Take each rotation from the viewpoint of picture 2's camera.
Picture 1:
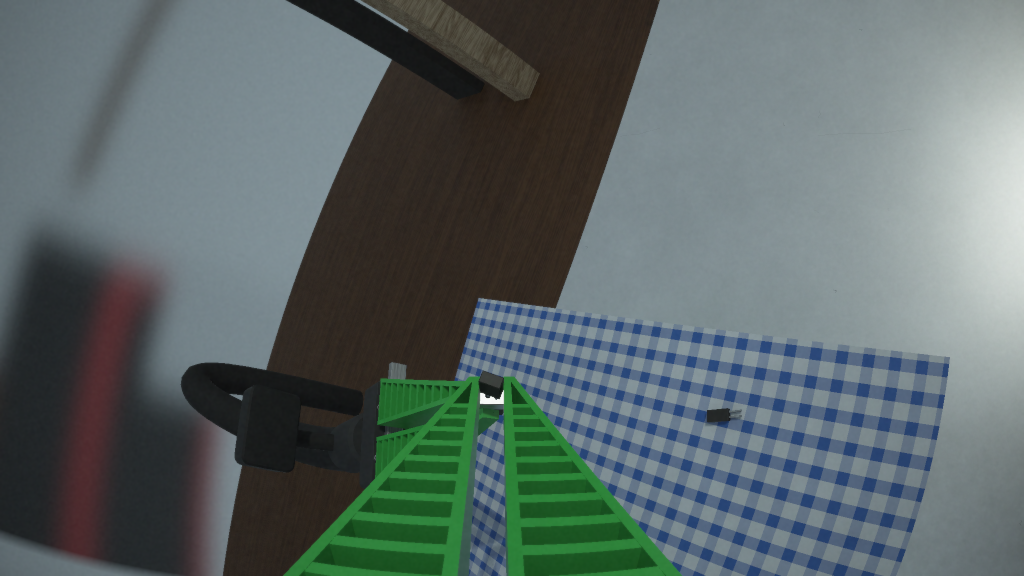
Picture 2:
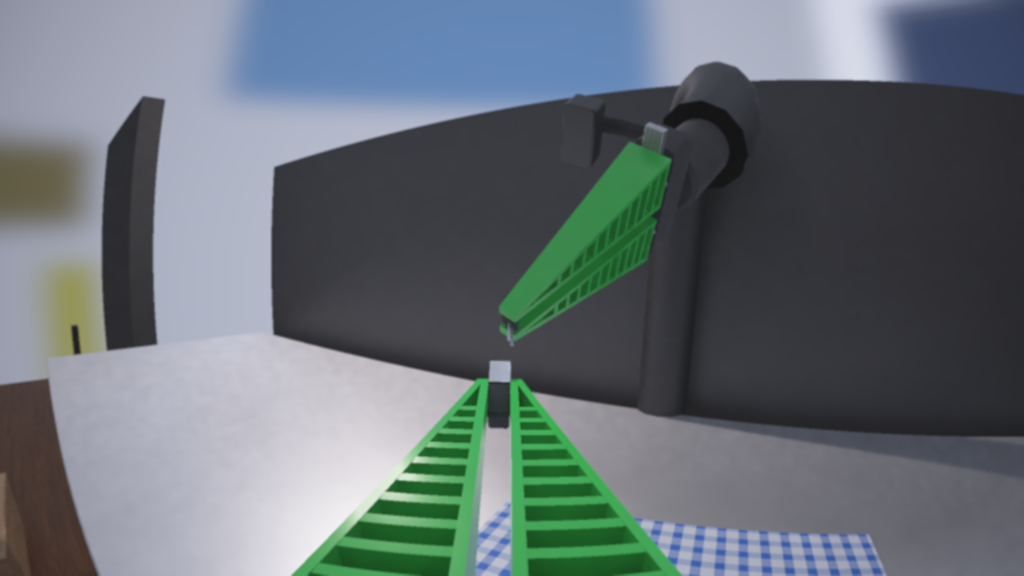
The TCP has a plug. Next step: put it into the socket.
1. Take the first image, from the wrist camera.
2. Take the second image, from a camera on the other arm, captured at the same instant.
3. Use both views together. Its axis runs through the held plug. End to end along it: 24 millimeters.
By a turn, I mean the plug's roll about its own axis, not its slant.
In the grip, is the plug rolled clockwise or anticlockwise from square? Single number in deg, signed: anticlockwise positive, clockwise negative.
20
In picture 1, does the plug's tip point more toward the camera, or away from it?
Away
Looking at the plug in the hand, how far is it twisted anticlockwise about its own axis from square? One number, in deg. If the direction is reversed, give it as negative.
20
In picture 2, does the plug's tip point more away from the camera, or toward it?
Toward
